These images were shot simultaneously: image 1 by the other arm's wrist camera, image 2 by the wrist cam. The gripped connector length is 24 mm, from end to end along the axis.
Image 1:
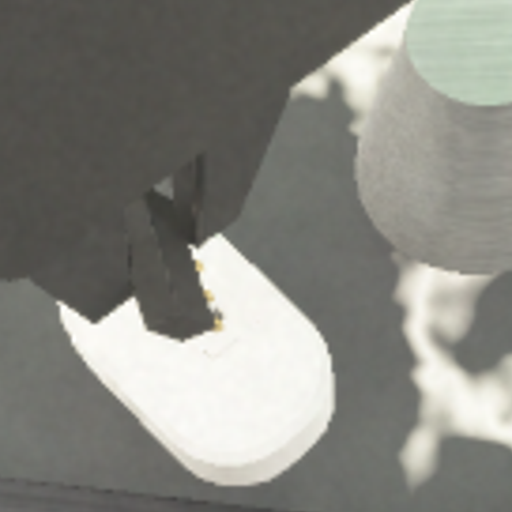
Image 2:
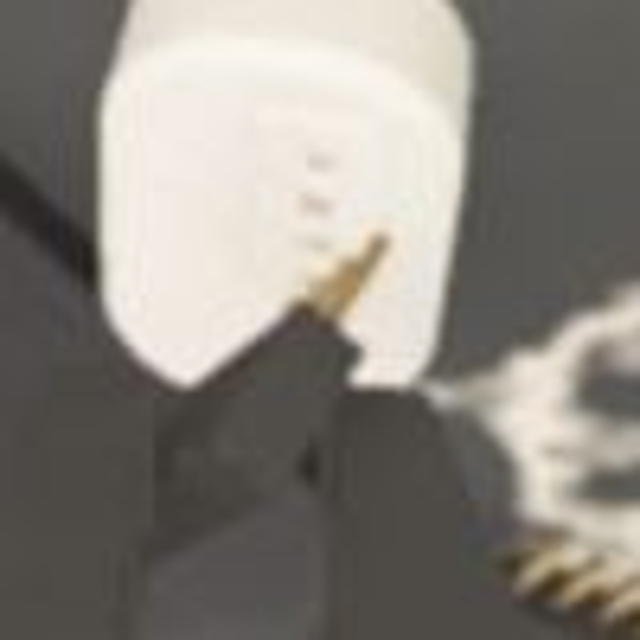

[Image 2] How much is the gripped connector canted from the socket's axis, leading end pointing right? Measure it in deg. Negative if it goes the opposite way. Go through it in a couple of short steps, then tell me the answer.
Leading end at (338, 272)
20 mm back along its center line: (210, 466)
If it were straight, that would be at (304, 501)
The difference has a component of 98.9 px left
At about 13.65 px/mm, that's 98.9 / 13.65 = 7.2 mm
Its back end leans asin(7.2 / 20) = 21° that way, so its leading end points right
Answer: 21
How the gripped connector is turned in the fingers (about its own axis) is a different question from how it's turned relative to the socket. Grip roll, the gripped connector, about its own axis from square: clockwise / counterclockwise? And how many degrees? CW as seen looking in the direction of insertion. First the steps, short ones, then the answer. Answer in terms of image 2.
Across its leading end, its midline runs from (331, 266) to (345, 278)
Square in the fingers, that would run from (330, 268) to (346, 276)
So it's rolled about 26° clockwise
Answer: 26 degrees clockwise
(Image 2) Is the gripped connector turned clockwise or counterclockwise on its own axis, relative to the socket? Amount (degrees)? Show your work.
Across its leading end, its midline runs from (331, 266) to (345, 278)
Matched to the socket, that would run from (330, 268) to (346, 276)
So it's rolled about 26° clockwise
Answer: 26 degrees clockwise
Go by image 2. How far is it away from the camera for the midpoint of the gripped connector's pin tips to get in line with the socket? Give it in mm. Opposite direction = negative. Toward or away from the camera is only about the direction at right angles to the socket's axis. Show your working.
Image 2: leading end at (338, 272), socket at (316, 228)
Image 1: leading end at (205, 283), socket at (183, 284)
Let g be the gap along the axis, d the offset away from image 2's camera, and s the offset to the right in image 2
s ≈ 2.3 mm
In image 2 it looks 3.1 mm out along the axis: 0.8 g + 0.6 d - 0.01 s = 3.1
In image 1 it looks -0.8 mm out along the axis: 0.44 g - 0.82 d + 0.36 s = -0.8
Solving: g = 1.7 mm, d = 2.9 mm
Answer: -2.9
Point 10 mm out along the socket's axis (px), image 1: (175, 257)
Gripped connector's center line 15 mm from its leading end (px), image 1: (166, 266)
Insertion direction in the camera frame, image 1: [0.00, 0.34, 0.94]
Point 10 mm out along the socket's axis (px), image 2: (299, 334)
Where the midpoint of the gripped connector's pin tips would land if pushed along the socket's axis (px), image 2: (340, 255)
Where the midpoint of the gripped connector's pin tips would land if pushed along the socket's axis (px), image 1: (206, 287)
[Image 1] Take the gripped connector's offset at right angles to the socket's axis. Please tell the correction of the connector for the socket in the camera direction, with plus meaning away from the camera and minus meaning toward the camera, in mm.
+1.7 mm
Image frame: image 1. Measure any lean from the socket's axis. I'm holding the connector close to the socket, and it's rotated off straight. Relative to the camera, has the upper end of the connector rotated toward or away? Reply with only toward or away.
toward
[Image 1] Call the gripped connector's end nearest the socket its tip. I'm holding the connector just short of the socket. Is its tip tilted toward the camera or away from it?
Away from the camera.
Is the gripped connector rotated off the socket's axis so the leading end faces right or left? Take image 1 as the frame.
Right
